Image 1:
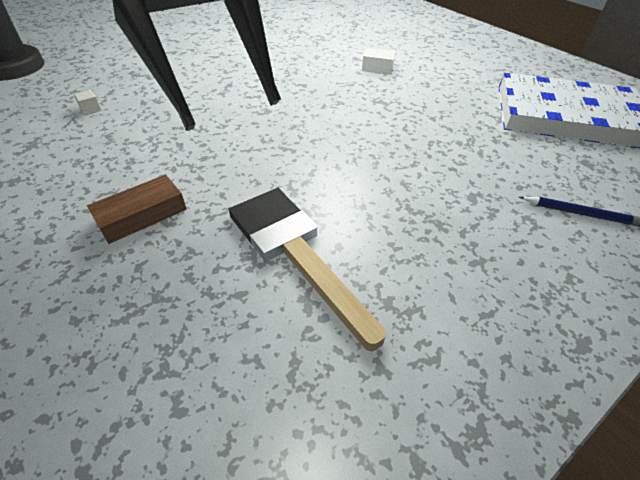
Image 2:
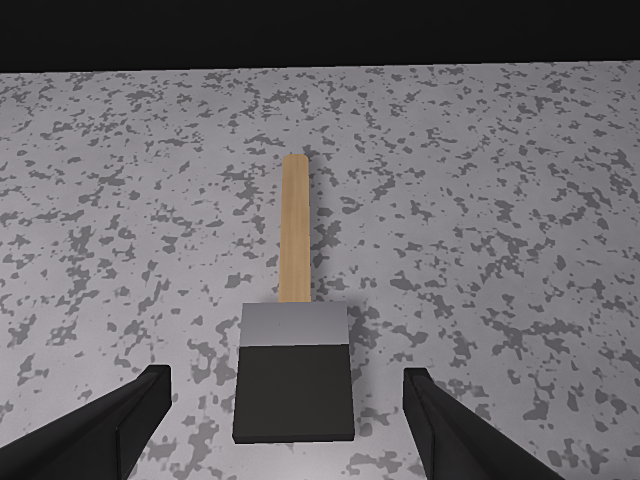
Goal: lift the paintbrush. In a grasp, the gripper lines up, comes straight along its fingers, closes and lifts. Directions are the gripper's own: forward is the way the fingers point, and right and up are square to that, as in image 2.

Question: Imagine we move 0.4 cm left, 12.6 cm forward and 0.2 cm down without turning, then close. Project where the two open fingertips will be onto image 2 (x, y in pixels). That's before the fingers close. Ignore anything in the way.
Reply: (232, 297) and (359, 298)

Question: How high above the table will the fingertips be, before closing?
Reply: 0.8 cm

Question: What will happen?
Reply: It's held firmly, and lifts cleanly.
